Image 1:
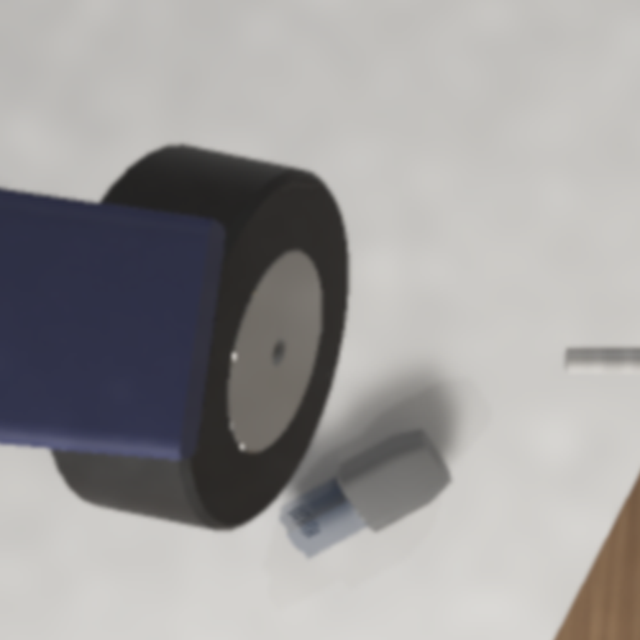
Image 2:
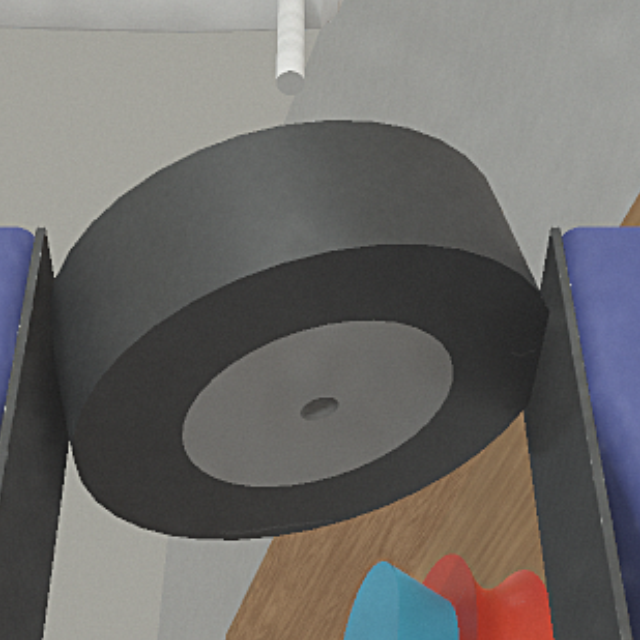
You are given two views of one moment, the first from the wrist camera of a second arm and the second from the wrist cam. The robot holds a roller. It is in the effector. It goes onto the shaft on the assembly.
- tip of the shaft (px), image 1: (566, 360)
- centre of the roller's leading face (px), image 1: (279, 351)
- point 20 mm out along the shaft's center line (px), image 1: (398, 361)
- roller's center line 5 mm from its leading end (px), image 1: (236, 343)
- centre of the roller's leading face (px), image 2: (277, 282)
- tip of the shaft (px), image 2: (290, 83)
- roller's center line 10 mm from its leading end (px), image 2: (306, 368)
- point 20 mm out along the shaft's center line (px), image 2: (289, 188)
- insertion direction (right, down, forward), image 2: [0.00, -0.63, 0.78]
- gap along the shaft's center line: 33.3 mm
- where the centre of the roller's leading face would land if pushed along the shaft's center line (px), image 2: (281, 92)
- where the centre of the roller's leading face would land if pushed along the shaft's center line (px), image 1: (567, 350)

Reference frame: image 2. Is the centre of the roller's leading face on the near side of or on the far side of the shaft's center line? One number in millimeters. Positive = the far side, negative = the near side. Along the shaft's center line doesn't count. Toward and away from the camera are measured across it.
1.2

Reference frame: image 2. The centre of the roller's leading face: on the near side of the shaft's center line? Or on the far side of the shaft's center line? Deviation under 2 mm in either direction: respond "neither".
neither

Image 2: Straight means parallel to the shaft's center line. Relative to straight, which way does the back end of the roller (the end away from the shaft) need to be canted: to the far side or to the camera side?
Camera side

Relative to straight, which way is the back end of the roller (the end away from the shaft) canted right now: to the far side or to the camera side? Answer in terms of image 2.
Far side

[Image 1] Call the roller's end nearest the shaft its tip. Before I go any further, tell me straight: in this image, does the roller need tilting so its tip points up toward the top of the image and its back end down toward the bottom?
Yes
